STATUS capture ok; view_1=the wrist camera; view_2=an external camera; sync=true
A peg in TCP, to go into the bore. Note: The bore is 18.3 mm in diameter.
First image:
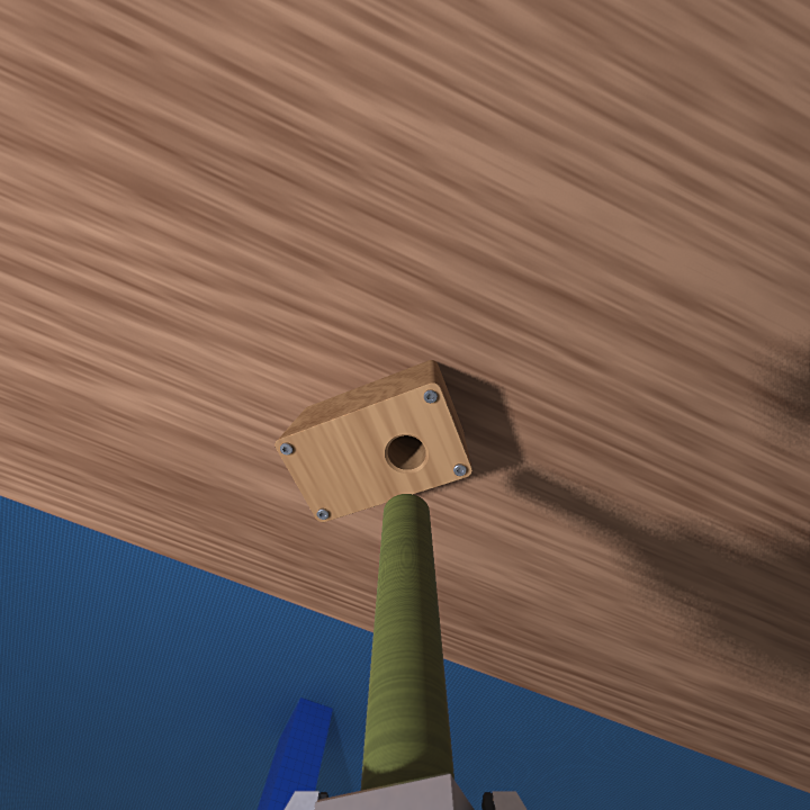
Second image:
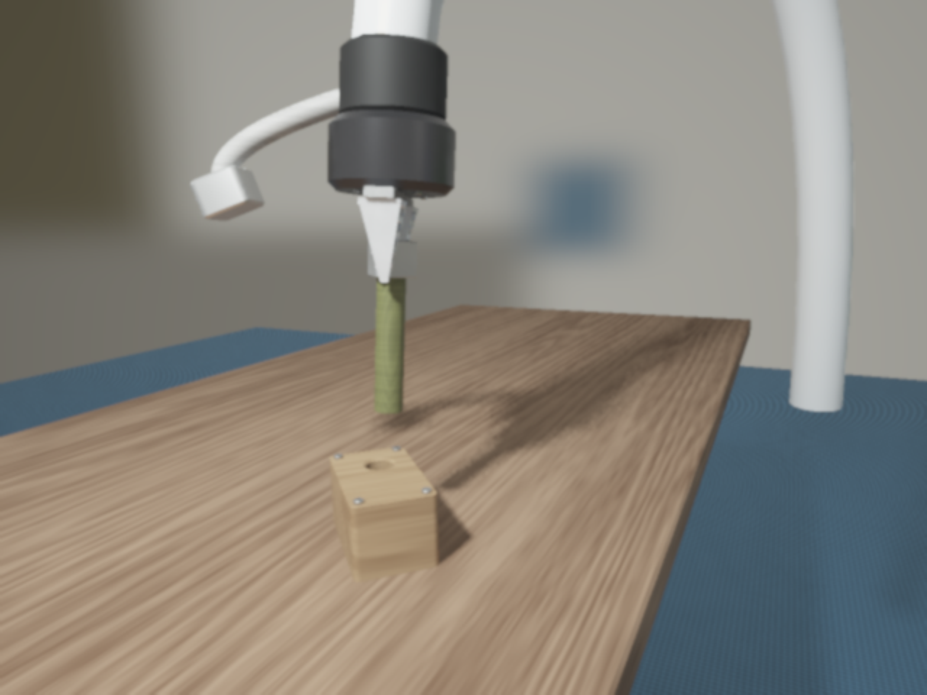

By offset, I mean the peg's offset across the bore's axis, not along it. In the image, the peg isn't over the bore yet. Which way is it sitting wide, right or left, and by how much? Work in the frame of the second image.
Right, 7 mm
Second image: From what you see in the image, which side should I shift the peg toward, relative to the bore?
The left
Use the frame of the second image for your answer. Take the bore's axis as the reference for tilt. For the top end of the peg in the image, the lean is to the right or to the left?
right
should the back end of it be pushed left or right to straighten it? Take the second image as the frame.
left
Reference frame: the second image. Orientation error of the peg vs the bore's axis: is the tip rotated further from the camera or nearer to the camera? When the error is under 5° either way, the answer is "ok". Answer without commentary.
ok
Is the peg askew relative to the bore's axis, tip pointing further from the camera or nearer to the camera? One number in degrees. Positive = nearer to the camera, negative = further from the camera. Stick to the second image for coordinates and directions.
+3
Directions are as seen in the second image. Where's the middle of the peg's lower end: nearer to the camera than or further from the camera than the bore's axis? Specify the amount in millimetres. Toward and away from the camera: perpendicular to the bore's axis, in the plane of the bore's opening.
further, 1 mm
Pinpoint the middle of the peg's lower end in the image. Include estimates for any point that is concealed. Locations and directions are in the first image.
[406, 512]
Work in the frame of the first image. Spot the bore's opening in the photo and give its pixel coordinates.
[406, 454]
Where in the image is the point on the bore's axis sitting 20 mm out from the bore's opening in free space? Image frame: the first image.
[404, 476]
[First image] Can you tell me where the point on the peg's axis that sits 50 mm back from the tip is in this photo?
[407, 636]
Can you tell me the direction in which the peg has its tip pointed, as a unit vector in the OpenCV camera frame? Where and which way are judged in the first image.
[0.00, -0.39, 0.92]
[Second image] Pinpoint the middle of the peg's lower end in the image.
[388, 410]
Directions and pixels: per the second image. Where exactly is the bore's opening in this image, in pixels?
[379, 463]
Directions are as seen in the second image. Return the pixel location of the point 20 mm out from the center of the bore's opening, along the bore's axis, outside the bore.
[378, 434]
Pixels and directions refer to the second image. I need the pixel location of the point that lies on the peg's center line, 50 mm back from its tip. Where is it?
[390, 331]
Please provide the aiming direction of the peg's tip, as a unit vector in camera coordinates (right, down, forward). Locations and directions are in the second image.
[-0.04, 0.99, 0.15]
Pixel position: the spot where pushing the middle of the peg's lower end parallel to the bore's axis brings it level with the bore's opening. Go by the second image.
[390, 462]
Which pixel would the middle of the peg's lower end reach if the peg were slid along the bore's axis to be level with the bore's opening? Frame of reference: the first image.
[410, 467]
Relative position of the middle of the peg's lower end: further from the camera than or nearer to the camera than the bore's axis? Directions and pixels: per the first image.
further
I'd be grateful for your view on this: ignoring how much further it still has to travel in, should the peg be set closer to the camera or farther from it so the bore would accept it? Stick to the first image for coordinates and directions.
closer
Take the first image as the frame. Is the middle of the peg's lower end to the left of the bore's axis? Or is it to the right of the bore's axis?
right
